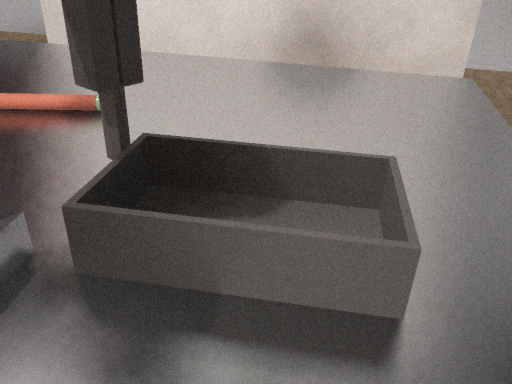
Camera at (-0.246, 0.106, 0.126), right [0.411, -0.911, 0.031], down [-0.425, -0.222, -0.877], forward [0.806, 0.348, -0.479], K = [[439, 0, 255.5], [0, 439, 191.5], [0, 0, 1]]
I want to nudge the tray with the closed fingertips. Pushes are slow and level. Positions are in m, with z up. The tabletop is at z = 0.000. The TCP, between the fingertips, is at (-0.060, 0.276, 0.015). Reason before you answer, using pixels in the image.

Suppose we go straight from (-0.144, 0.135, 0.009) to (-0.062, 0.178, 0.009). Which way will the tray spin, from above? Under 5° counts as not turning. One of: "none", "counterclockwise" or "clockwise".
Center of mass: (249, 218)
Path: (290, 349) to (268, 208)
Looking along the push, its line passes 0.011 m right of the center of mass.
Pushing on the right turns it counterclockwise.
Answer: counterclockwise
